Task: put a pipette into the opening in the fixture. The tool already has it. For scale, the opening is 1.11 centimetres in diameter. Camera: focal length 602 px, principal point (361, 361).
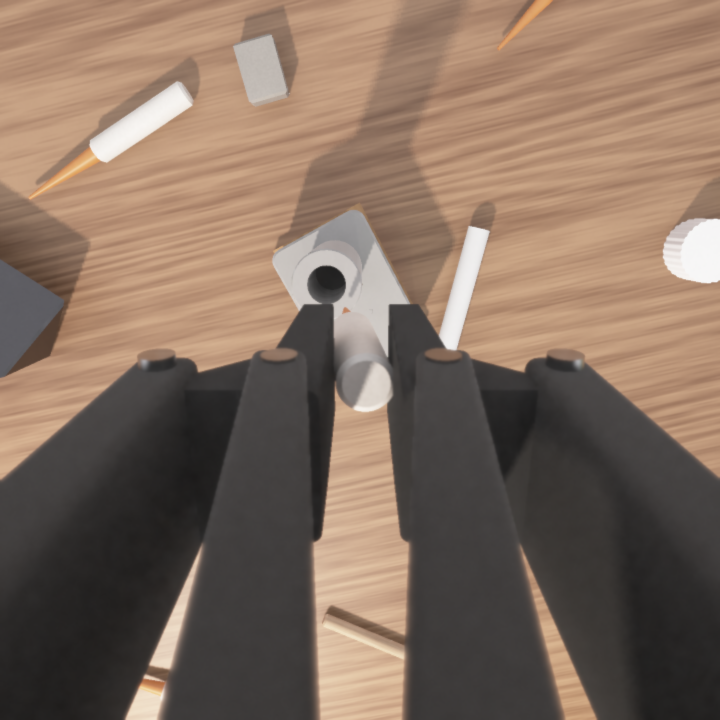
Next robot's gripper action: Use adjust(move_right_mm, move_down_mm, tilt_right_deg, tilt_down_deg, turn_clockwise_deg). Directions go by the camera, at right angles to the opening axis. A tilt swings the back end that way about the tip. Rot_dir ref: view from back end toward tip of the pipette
adjust(-5.4, -6.6, -4, 0, 0)

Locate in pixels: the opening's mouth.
(326, 284)

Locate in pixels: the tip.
(345, 309)

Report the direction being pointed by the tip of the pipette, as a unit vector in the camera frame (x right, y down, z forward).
[-0.07, -0.24, 0.97]

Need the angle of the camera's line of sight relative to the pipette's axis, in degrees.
9.2

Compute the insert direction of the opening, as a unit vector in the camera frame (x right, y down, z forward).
[0.00, -0.24, 0.97]

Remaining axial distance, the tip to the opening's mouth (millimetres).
Unclear when looking along the axis: about 0 to 6 mm. A side view would settle it.

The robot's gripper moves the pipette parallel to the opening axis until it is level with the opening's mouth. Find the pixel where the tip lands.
(345, 307)

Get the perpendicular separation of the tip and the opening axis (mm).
8.5
